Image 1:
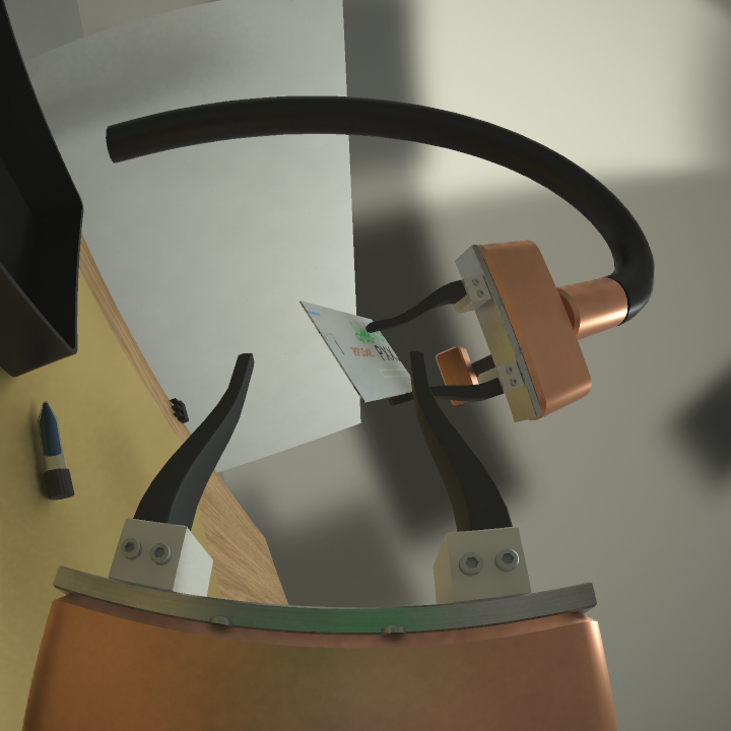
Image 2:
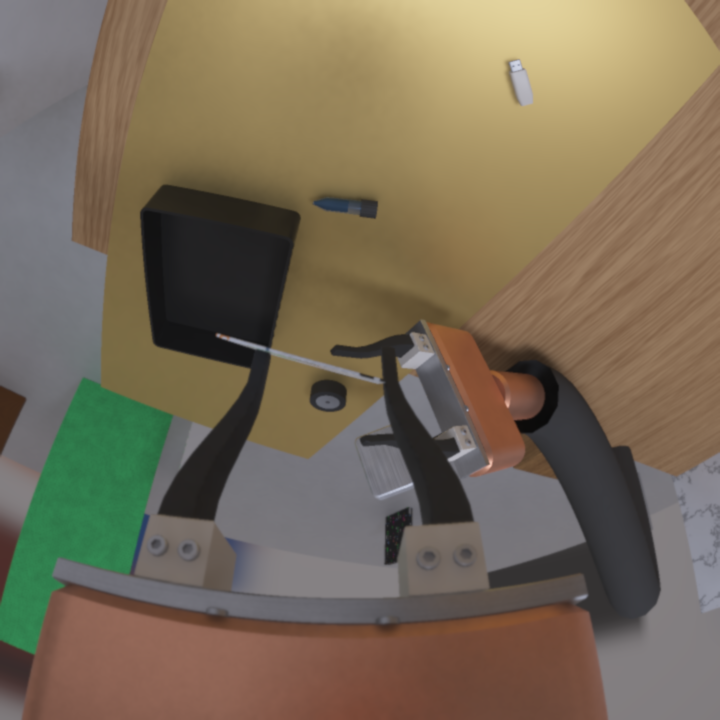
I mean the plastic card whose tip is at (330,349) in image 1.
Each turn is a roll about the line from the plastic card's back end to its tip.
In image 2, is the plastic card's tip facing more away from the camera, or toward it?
Away

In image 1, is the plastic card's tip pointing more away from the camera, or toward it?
Toward

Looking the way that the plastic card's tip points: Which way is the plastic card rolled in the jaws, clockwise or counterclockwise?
Clockwise

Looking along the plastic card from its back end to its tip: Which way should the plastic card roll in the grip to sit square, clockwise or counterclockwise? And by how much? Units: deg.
16° counterclockwise

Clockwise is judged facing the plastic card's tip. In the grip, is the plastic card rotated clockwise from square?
No
